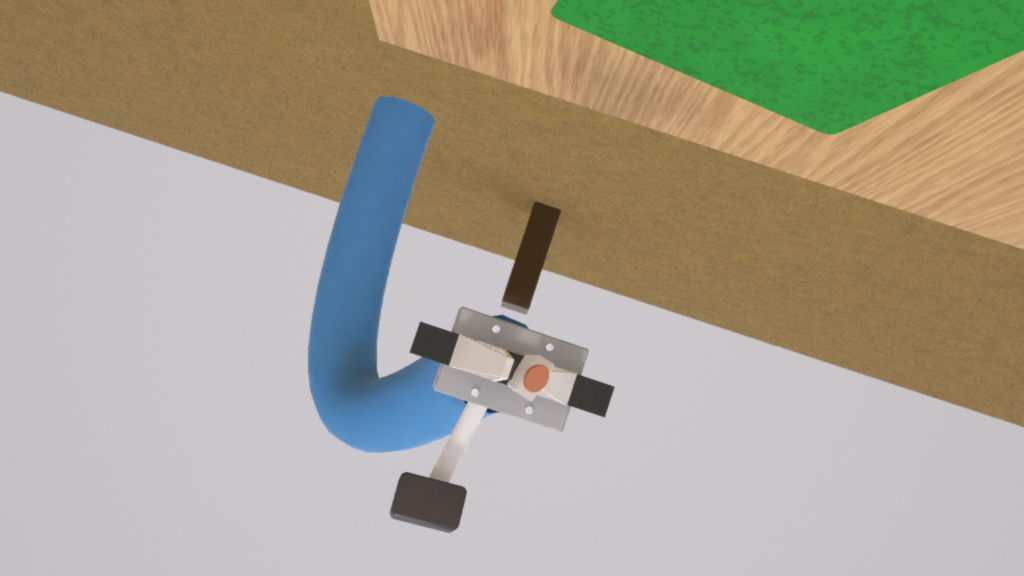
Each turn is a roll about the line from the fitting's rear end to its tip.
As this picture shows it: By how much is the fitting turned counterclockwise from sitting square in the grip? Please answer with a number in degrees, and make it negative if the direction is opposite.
-14
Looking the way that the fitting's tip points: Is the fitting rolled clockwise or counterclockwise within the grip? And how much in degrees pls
Counterclockwise, 14°
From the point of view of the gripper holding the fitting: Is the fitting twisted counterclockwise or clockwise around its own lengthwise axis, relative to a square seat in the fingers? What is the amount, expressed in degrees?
Counterclockwise, 14°
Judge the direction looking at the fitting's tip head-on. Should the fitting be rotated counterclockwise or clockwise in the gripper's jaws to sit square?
Counterclockwise
